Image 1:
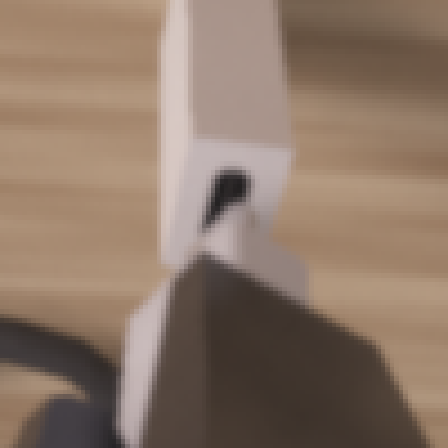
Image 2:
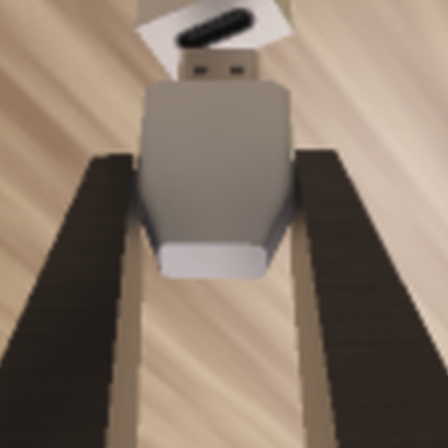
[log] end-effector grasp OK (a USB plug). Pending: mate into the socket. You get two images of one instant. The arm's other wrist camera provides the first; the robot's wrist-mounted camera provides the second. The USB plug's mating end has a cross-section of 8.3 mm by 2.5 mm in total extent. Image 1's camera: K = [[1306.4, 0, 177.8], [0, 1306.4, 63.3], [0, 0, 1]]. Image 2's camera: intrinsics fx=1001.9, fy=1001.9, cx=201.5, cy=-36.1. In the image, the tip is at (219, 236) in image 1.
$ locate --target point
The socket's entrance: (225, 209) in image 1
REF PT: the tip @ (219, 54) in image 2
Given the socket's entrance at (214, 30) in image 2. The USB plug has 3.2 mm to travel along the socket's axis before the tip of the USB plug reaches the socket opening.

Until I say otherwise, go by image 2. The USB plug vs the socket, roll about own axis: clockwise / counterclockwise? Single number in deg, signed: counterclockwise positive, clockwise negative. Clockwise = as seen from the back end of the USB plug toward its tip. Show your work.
Across its tip, its midline runs from (179, 54) to (259, 54)
Matched to the socket, that would run from (184, 66) to (255, 42)
So it's rolled about 27° clockwise
So: -27
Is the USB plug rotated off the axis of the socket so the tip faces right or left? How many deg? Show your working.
Tip at (219, 54)
20 mm back along its center line: (214, 220)
If it were straight, that would be at (224, 207)
The difference has a component of 10.9 px left
At about 11.51 px/mm, that's 10.9 / 11.51 = 0.9 mm
Its back end leans asin(0.9 / 20) = 3° that way, so its tip points right
So: 3 degrees right
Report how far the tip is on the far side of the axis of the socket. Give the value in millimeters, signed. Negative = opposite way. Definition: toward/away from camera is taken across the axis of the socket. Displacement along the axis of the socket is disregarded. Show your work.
Image 2: tip at (219, 54), socket at (214, 30)
Image 1: tip at (219, 236), socket at (225, 209)
Let g be the gap along the axis, d the offset away from image 2's camera, and s the offset to the right in image 2
s ≈ 0.4 mm
In image 2 it looks 2.4 mm out along the axis: 0.64 g + 0.77 d = 2.4
In image 1 it looks 2.2 mm out along the axis: 0.67 g - 0.48 d + 0.57 s = 2.2
Solving: g = 3.2 mm, d = 0.4 mm
So: 0.4
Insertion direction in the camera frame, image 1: [-0.01, -0.59, 0.81]
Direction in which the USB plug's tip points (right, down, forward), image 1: [0.04, -0.51, 0.86]
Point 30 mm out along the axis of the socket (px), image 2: (221, 268)
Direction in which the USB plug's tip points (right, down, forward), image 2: [0.04, -0.66, 0.75]
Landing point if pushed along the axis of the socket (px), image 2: (218, 34)
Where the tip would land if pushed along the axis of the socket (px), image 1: (217, 209)
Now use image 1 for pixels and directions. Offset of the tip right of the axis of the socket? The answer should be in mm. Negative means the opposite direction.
-0.6
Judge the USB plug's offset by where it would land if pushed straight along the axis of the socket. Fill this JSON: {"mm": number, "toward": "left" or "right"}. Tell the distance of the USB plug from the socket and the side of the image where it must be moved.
{"mm": 0.6, "toward": "right"}
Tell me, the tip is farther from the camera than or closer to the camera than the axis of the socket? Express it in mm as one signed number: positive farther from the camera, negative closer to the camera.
0.0
